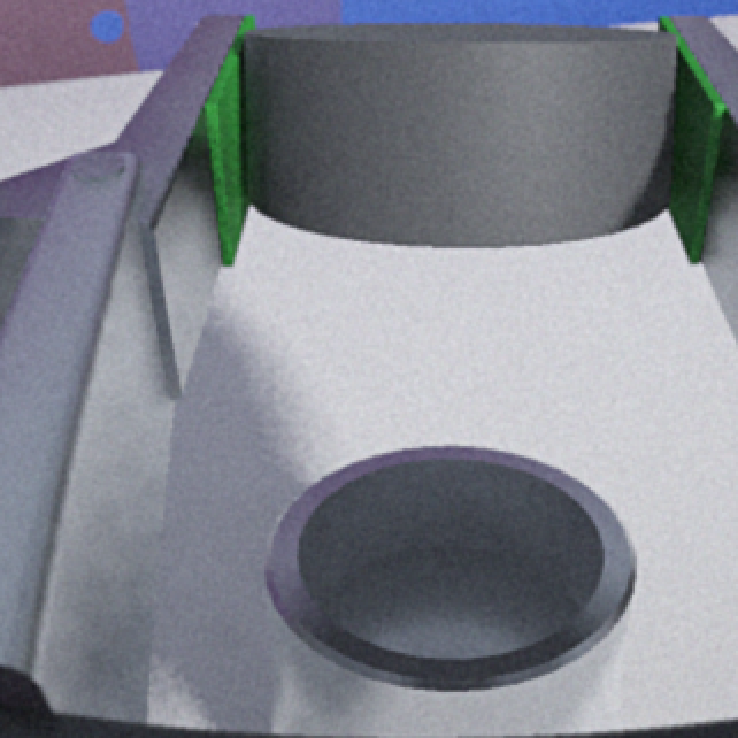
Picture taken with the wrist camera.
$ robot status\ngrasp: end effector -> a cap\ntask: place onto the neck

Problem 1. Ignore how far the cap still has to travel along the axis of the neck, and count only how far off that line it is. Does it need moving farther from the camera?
No.
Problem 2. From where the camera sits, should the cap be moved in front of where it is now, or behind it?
in front
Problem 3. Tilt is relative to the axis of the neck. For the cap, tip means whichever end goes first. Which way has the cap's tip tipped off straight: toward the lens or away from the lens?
Toward the lens, by 9.5°.
